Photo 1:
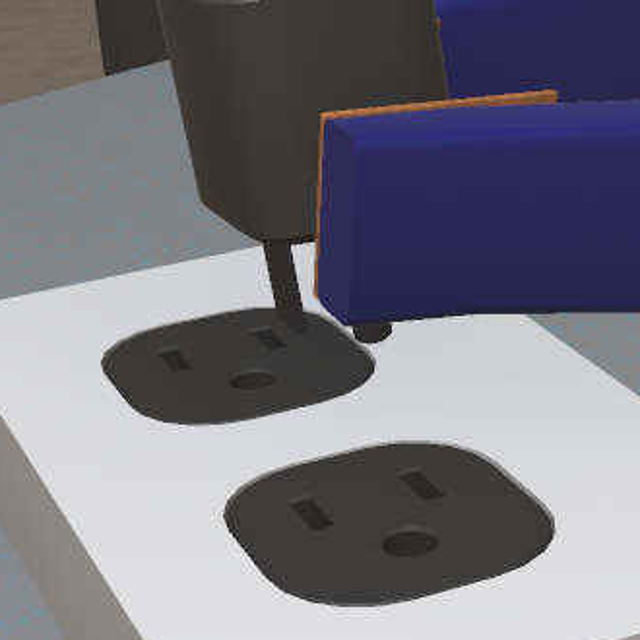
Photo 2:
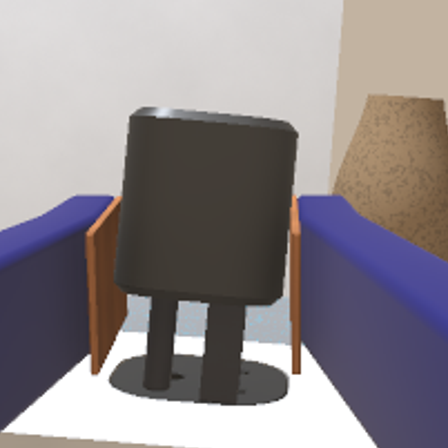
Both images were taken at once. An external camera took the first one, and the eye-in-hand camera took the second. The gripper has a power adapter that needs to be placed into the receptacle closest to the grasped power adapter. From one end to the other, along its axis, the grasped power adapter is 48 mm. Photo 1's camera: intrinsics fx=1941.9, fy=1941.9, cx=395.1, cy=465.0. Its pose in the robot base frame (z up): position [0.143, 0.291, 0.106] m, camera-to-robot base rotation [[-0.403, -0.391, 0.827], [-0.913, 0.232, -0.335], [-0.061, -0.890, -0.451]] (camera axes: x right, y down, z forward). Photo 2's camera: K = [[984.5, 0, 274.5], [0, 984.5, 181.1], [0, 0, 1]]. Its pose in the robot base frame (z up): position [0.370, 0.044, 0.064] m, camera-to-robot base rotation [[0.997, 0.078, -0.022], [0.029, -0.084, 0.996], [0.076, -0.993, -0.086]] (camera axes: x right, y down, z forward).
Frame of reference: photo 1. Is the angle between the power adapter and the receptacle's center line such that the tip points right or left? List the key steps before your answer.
Tip at (354,322)
30 mm back along its center line: (311,93)
If it were straight, that would be at (336,89)
The difference has a component of 25.1 px left
At about 8.43 px/mm, that's 25.1 / 8.43 = 3.0 mm
Its rear end leans asin(3.0 / 30) = 6° that way, so its tip points right
Answer: right
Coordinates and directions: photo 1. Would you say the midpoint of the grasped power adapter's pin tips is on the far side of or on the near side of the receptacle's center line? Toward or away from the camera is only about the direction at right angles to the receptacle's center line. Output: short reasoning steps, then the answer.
Photo 1: tip at (354,322), receptacle at (236,361)
Photo 2: tip at (190,392), receptacle at (201,377)
Let g be the gap along the axis, d the offset away from photo 1's camera, and s the offset to the right in photo 1
s ≈ 15.0 mm
In photo 1 it looks 3.4 mm out along the axis: 0.92 g + 0.4 d - 0.01 s = 3.4
In photo 2 it looks -1.7 mm across the axis (right is positive): 0.91 d - 0.4 s = -1.7
Solving: g = 1.8 mm, d = 4.7 mm
Answer: far side
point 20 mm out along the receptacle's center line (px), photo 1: (220,208)
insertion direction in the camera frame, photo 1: [0.06, 0.89, 0.45]
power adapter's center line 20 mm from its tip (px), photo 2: (201,276)
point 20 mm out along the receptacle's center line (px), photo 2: (208,272)
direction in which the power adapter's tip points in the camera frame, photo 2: [-0.10, 1.00, -0.01]
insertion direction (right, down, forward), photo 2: [-0.08, 0.99, 0.09]
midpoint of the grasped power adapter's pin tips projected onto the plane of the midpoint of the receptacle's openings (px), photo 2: (189,402)
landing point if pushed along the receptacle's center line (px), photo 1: (355,336)
